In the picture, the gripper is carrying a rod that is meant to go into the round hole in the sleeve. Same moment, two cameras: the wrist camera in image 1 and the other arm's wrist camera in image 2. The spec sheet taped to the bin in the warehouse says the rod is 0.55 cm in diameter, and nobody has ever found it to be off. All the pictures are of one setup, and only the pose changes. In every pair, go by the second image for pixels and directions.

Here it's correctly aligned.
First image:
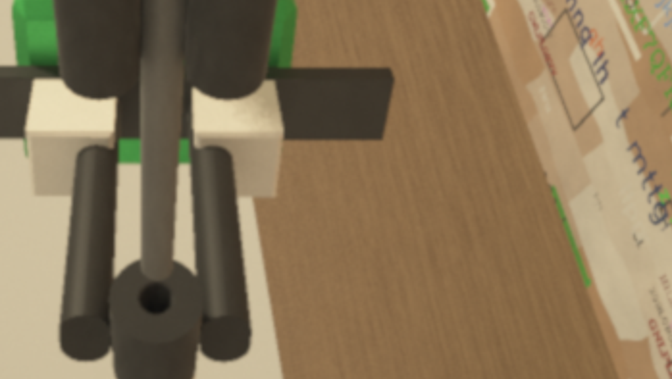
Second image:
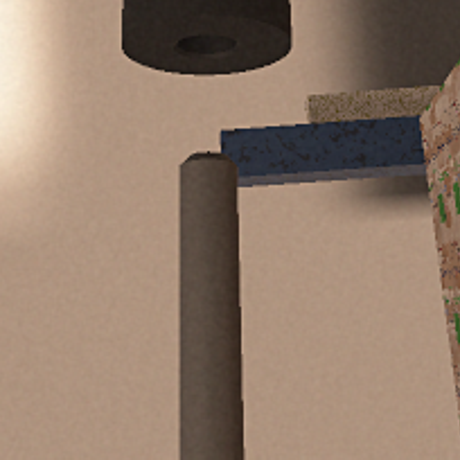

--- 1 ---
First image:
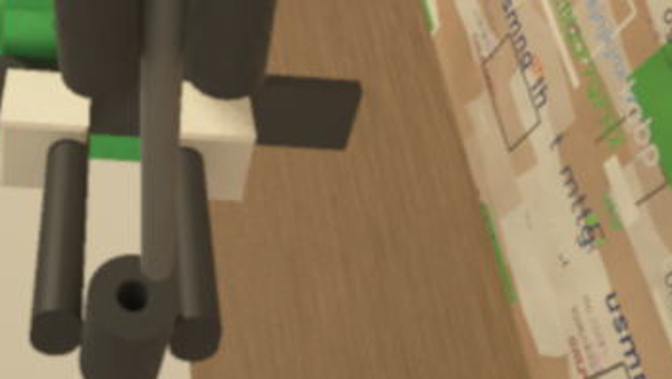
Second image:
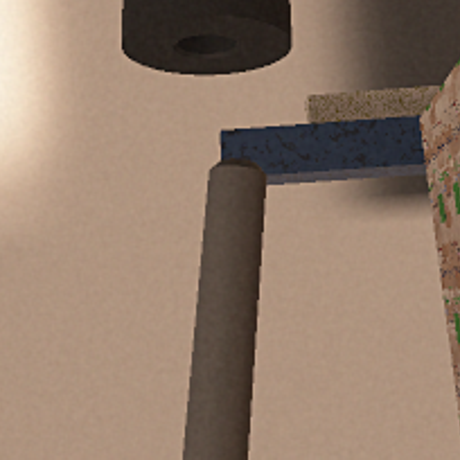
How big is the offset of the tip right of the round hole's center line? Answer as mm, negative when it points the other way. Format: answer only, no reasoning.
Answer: 2.9

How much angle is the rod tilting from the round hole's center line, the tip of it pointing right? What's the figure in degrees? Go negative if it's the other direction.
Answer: 6
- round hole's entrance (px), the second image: (206, 47)
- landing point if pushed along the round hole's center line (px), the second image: (235, 48)
